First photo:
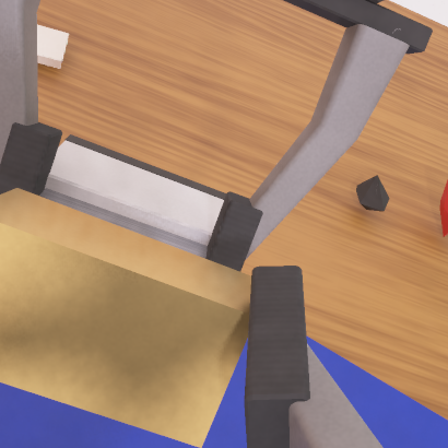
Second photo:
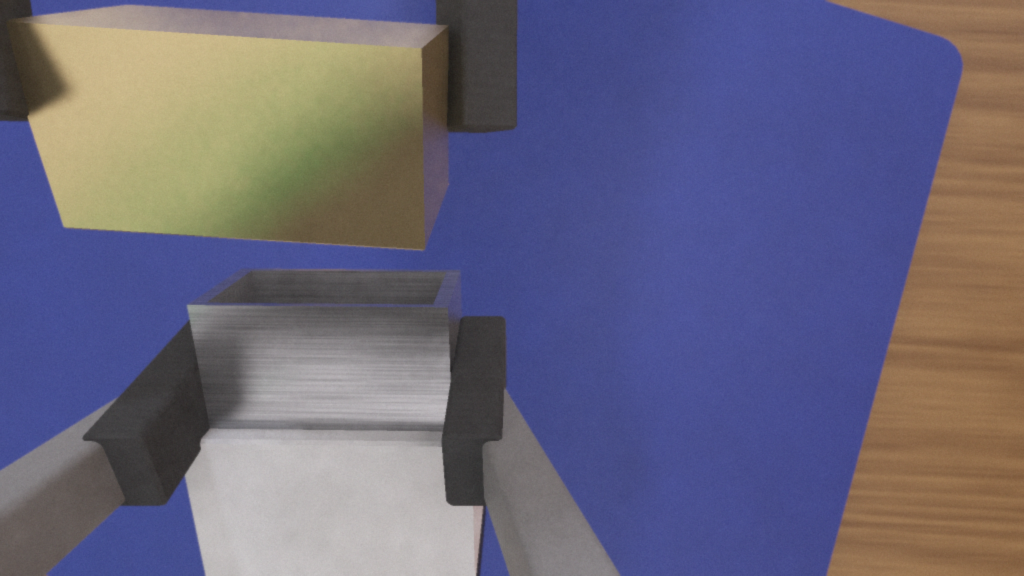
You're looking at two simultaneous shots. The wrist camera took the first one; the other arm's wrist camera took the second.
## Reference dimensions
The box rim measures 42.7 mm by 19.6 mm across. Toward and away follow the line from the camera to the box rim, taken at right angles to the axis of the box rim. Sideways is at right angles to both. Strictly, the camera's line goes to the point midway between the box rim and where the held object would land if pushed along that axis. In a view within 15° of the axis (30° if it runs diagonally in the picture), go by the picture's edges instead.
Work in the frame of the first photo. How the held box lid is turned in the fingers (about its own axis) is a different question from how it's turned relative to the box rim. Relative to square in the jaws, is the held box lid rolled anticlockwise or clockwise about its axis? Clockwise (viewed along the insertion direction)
Clockwise
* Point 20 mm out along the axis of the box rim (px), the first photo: x=79, y=335
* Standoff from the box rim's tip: 16.8 mm
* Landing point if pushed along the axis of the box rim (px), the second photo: x=292, y=307
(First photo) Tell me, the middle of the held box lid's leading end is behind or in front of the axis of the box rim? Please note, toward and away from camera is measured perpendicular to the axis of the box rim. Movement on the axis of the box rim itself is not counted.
In front
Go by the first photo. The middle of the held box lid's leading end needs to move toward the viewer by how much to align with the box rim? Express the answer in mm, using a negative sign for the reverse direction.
-10.7
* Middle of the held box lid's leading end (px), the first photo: x=116, y=290
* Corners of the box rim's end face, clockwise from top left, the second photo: x=187, y=305, x=241, y=268, x=460, y=270, x=447, y=307
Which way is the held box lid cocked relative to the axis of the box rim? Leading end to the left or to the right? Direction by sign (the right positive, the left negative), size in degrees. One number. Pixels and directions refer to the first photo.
3.6
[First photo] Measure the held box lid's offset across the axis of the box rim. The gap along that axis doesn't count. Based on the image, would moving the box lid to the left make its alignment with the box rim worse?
No
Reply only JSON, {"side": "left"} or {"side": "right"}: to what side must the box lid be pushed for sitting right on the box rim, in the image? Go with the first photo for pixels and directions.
{"side": "left"}
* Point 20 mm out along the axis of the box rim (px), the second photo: x=324, y=173
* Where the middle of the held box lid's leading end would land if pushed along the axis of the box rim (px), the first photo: x=129, y=256
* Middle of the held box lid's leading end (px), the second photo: x=280, y=205
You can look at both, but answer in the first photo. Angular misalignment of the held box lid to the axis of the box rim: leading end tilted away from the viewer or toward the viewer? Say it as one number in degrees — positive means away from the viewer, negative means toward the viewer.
9.6
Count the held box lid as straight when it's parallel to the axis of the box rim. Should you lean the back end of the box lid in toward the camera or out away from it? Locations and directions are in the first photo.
away
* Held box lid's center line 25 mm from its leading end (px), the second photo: x=255, y=29
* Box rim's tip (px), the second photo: x=335, y=286
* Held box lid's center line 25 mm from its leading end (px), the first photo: x=90, y=333
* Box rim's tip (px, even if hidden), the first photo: x=99, y=290
